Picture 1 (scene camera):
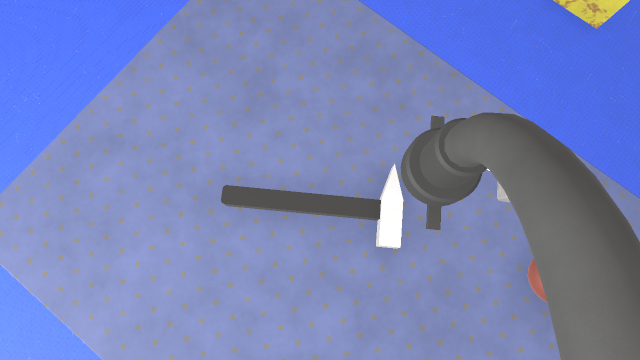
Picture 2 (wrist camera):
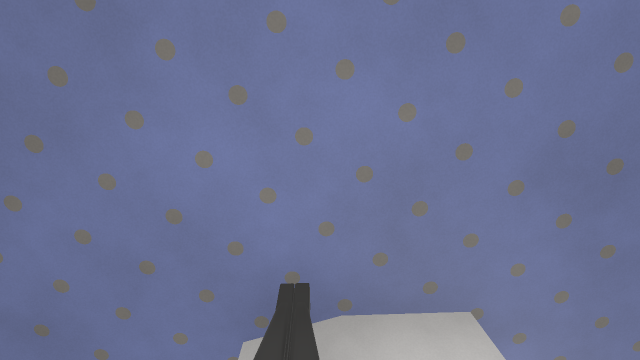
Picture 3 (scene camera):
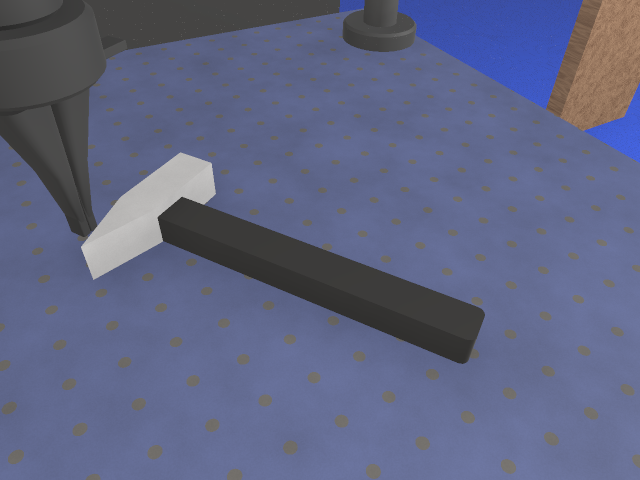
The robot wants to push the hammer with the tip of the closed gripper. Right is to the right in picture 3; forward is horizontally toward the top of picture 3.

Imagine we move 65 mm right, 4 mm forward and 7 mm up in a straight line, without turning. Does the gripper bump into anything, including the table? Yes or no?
Yes
